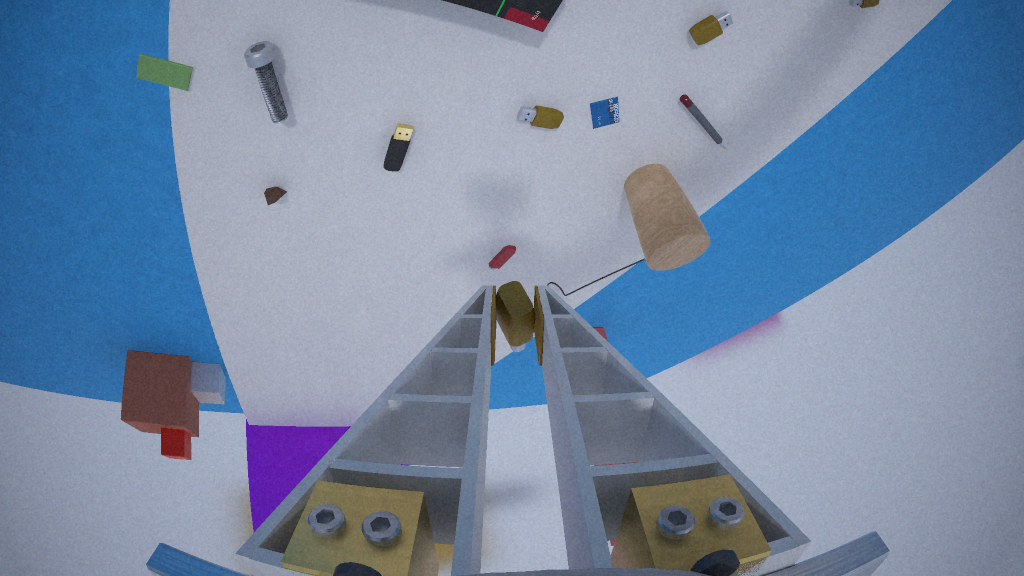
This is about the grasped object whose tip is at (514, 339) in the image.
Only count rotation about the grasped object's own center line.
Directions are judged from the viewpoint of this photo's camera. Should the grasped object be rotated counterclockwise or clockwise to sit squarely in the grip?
clockwise
